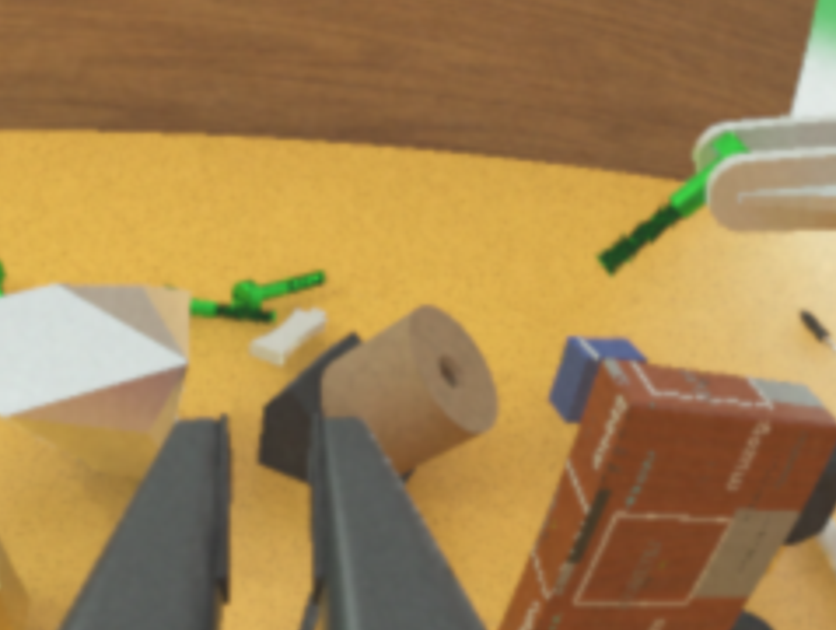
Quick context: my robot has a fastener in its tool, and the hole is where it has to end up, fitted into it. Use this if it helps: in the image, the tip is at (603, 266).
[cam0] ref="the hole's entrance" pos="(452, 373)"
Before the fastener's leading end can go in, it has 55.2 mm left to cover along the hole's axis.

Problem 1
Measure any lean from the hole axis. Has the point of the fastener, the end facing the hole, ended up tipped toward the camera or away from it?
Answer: Toward the camera
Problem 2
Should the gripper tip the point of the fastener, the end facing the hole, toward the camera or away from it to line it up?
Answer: Away from it
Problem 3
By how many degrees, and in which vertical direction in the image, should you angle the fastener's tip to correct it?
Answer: 5.6° up
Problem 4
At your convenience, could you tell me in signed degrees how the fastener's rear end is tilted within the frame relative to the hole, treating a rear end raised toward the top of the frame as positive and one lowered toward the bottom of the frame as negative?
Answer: +5.6°
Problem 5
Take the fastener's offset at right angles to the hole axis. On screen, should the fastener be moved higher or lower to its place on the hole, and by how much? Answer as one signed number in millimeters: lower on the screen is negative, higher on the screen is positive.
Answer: -3.8 mm
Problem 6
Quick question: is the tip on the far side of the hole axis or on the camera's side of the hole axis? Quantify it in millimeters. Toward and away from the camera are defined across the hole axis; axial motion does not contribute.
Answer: Unclear from this view: somewhere between 7.0 mm to the camera's side and 3.0 mm to the far side. I'd look again from closer, or from another side.
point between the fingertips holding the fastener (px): (702, 179)
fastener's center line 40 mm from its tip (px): (720, 173)
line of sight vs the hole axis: 62.5°
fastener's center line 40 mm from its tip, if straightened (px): (729, 186)
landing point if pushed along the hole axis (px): (445, 361)
